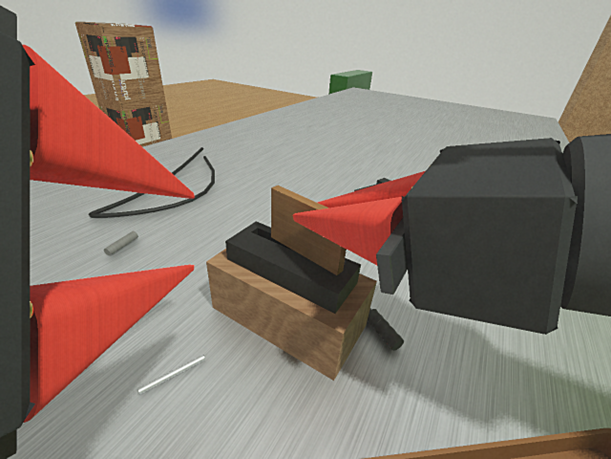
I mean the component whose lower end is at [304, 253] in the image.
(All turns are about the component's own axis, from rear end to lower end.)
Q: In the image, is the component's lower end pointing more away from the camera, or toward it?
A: away

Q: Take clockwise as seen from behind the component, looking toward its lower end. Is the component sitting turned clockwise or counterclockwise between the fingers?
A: clockwise

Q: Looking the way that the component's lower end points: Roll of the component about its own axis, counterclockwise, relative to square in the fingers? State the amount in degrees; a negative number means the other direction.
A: -9
